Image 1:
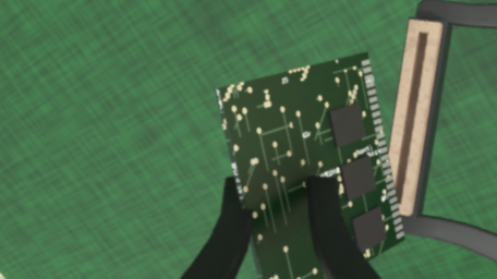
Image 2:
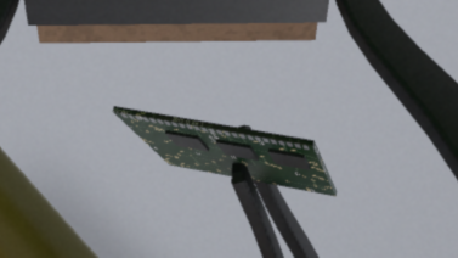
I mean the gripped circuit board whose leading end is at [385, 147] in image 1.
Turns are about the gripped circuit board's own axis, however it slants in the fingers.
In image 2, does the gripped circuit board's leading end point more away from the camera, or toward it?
toward
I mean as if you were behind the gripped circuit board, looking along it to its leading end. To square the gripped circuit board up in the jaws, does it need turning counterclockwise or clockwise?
clockwise
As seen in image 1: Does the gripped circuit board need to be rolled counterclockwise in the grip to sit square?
no
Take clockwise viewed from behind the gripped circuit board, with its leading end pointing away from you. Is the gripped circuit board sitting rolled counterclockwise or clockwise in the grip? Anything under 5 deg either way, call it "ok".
counterclockwise
